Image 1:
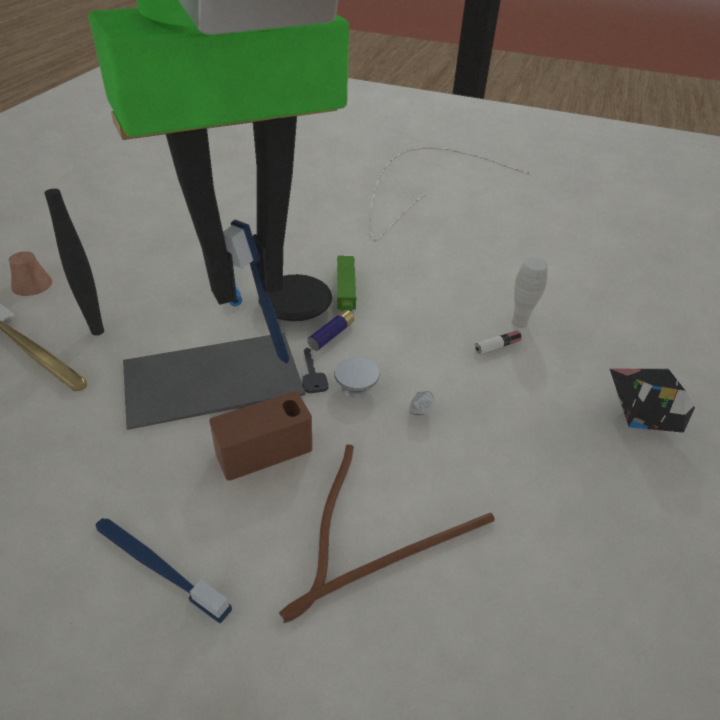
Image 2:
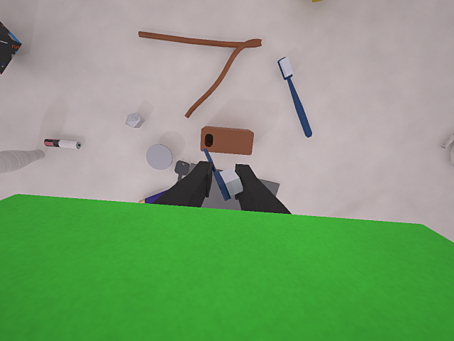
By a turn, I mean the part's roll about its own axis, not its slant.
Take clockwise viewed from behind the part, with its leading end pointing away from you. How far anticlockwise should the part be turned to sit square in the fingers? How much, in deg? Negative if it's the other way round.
-25.0
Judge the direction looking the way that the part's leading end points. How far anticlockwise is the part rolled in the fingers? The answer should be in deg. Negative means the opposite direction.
25.0
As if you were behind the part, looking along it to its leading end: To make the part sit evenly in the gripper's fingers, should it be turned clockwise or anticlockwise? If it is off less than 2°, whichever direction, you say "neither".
Clockwise
